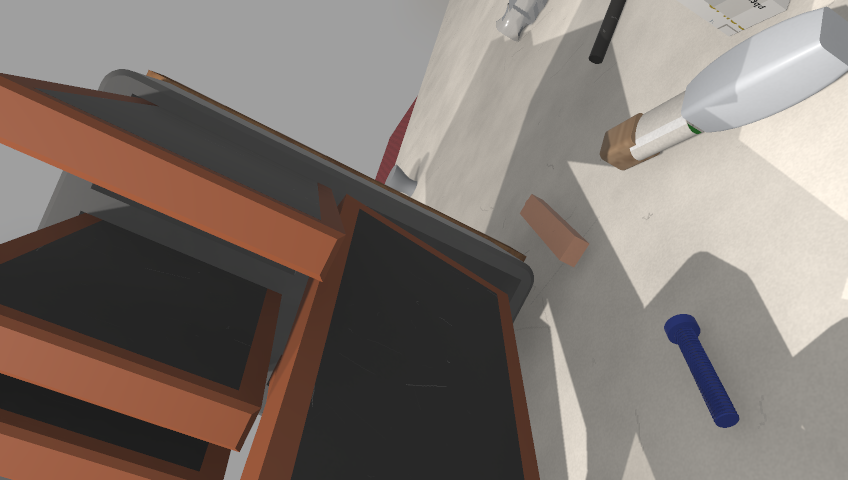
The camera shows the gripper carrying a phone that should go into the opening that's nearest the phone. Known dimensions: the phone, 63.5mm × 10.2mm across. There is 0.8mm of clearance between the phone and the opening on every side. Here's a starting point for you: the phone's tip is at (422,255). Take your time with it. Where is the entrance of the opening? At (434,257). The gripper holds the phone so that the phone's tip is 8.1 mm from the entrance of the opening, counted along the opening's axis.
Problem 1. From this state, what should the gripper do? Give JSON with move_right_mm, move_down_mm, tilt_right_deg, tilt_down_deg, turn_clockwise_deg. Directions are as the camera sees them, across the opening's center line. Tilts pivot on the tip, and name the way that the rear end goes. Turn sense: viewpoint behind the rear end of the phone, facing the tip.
{"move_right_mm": 5.9, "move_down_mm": 2.8, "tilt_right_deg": 12, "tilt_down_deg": -20, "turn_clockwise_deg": -7}

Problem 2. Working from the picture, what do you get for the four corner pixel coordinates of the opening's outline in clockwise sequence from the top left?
(356,200), (521,280), (506,309), (340,232)

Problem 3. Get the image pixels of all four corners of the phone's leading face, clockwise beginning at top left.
(348,197), (502,293), (487,307), (335,214)

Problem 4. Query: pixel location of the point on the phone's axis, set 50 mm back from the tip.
(417,364)

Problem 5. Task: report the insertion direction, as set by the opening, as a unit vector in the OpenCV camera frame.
[-0.19, -0.19, 0.96]

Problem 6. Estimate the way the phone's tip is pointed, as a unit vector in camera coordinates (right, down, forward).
[0.02, -0.52, 0.85]

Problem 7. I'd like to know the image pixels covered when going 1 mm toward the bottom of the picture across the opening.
2.9

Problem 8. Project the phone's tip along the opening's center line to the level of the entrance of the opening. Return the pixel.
(417,250)

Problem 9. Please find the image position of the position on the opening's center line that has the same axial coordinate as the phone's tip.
(439,262)
